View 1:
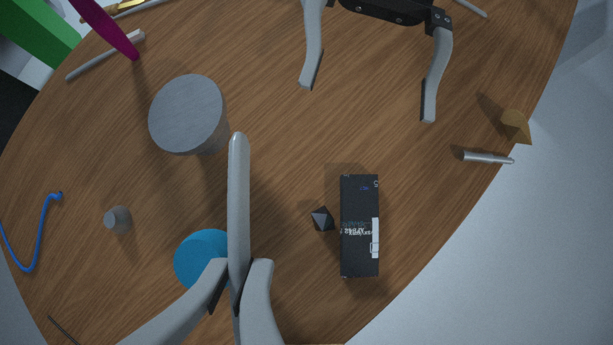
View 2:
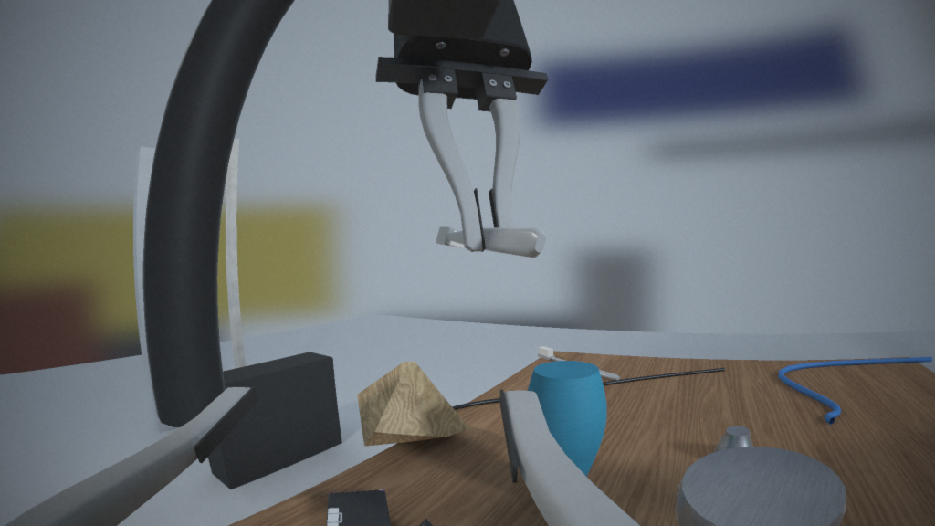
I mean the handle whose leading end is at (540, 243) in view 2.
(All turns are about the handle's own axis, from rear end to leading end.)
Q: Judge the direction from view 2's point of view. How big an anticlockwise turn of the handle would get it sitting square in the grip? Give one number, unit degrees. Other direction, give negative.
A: +17
